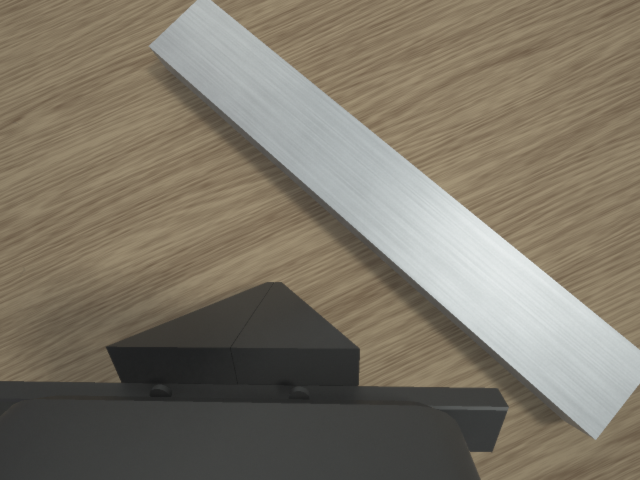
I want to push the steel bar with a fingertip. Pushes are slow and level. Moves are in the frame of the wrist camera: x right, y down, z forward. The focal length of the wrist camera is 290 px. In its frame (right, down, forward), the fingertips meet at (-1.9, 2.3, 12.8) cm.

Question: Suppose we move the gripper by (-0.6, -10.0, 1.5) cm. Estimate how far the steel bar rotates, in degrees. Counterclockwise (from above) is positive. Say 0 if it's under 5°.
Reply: -12
